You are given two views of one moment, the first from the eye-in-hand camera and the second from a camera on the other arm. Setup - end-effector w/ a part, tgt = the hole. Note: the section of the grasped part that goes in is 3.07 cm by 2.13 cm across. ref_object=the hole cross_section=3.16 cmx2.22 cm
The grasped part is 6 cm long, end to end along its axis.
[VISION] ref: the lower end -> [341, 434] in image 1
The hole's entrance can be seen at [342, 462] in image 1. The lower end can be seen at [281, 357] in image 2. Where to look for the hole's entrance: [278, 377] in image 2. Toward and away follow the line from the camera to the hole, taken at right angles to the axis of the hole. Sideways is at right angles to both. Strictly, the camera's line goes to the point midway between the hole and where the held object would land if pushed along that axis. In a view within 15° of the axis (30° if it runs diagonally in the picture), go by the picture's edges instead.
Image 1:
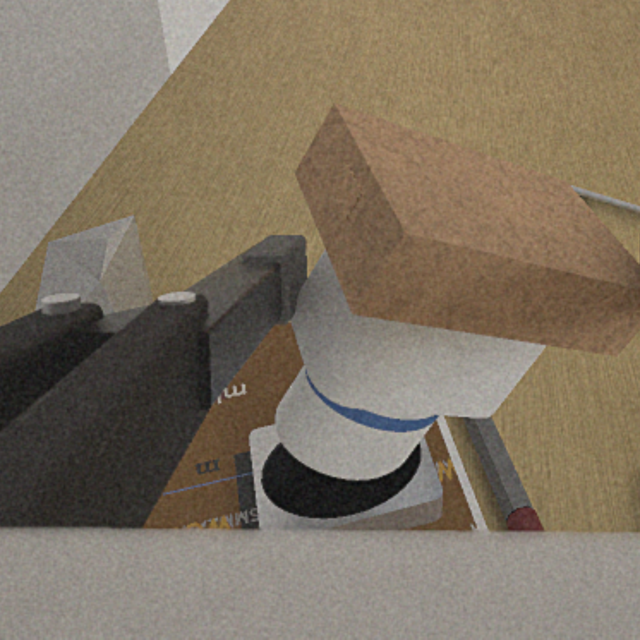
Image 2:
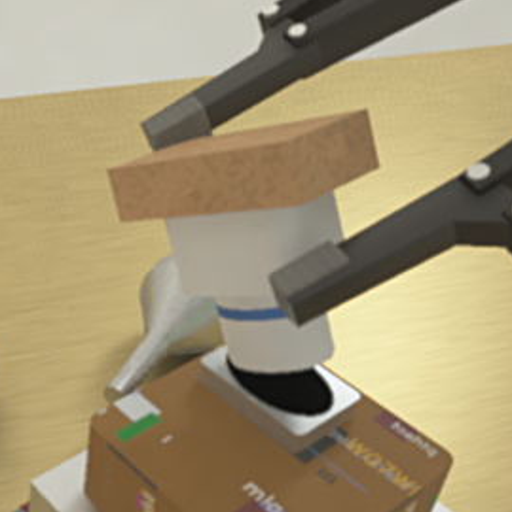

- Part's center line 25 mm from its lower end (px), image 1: [404, 344]
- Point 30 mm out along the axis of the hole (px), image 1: [335, 356]
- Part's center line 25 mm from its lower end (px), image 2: [260, 268]
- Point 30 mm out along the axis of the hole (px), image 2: [301, 290]
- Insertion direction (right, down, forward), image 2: [-0.03, 0.82, 0.57]
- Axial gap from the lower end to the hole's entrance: 7.5 mm
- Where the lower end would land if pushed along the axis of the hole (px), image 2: [276, 377]
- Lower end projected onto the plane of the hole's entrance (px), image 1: [343, 459]
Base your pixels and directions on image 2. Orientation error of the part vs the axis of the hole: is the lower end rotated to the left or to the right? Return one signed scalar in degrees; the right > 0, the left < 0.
25
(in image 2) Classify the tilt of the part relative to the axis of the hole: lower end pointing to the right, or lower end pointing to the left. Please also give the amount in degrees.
25° right
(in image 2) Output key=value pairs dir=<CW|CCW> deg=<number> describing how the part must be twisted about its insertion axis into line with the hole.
dir=CW deg=6
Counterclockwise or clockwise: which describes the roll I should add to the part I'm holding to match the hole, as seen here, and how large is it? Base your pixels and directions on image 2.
Clockwise, 6°.
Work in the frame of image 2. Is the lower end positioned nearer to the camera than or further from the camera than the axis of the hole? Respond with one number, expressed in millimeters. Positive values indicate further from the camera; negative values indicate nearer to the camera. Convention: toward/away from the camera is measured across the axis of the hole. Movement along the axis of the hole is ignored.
-0.4
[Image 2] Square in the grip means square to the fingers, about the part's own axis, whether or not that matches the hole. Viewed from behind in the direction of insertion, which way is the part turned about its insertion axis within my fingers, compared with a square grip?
Anticlockwise
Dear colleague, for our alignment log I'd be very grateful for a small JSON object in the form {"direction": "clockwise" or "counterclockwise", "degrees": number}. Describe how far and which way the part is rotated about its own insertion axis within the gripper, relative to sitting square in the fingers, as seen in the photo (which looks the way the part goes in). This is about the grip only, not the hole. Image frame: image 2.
{"direction": "counterclockwise", "degrees": 27}
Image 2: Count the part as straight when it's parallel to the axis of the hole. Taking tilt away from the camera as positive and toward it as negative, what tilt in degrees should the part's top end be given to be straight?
-18°
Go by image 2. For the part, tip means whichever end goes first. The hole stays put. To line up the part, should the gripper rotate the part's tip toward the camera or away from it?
Rotate the tip 18° away from the camera.
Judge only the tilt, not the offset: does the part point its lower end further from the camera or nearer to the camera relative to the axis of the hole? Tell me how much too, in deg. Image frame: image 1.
4° nearer
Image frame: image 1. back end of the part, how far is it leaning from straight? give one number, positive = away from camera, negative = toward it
+4°
